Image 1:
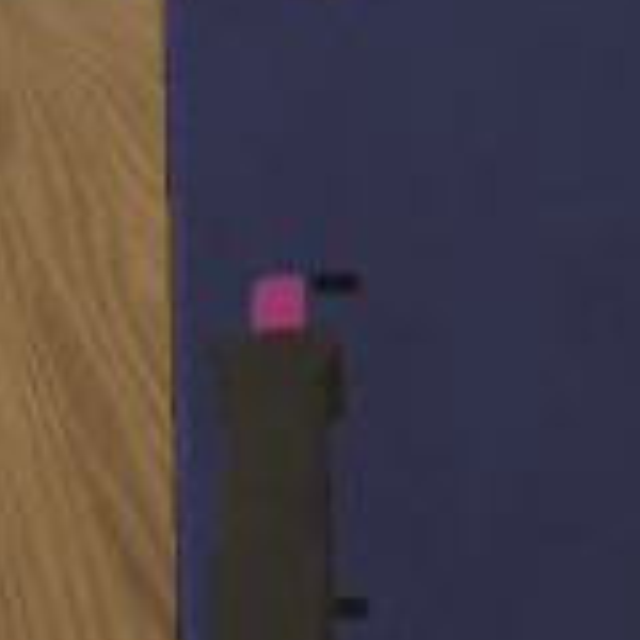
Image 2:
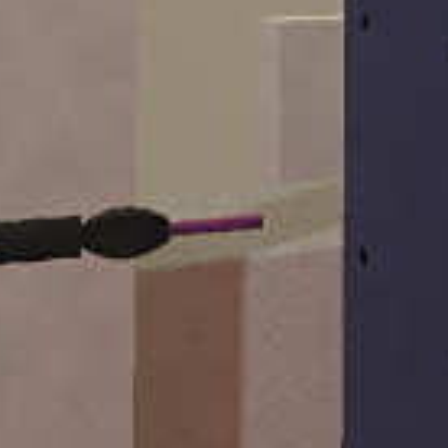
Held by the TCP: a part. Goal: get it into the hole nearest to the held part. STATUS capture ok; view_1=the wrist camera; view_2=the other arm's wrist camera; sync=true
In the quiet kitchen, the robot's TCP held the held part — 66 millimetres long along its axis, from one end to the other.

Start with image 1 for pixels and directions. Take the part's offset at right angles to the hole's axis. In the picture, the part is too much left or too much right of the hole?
Too much left
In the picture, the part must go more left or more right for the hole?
More right
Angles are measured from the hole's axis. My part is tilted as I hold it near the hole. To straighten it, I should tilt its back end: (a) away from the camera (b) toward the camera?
b
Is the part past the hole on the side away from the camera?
No
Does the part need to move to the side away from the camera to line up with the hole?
Yes
